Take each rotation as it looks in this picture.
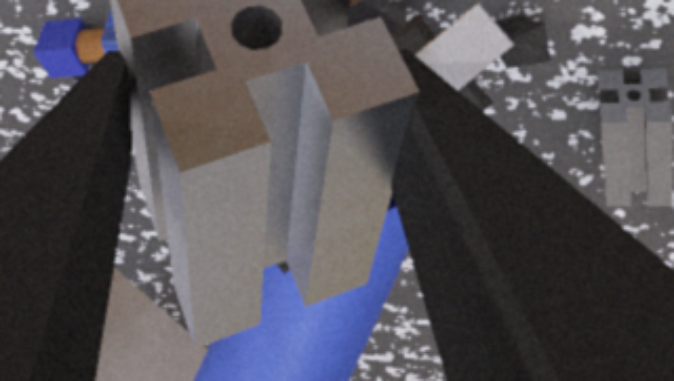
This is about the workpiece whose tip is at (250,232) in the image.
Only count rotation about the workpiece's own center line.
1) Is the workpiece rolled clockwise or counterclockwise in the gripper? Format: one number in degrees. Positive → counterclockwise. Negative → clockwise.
20
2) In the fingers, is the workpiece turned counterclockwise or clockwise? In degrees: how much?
20° counterclockwise
